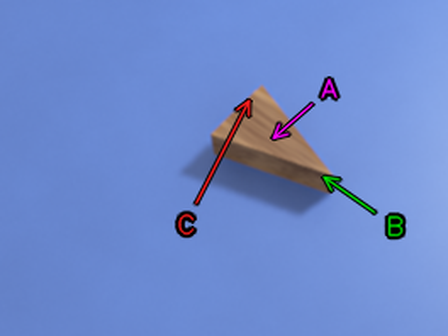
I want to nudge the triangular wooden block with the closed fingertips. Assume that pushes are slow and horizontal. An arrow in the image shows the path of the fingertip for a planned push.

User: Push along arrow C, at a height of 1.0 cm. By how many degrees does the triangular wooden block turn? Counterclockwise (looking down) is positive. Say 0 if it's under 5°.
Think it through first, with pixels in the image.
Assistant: The push goes from [196, 203] to [249, 100].
In the image, it goes mostly up.
The center of mass is at [268, 140].
The push's line passes left of the center of mass.
Pushing up, left of the center of mass, turns it clockwise.
Answer: -66
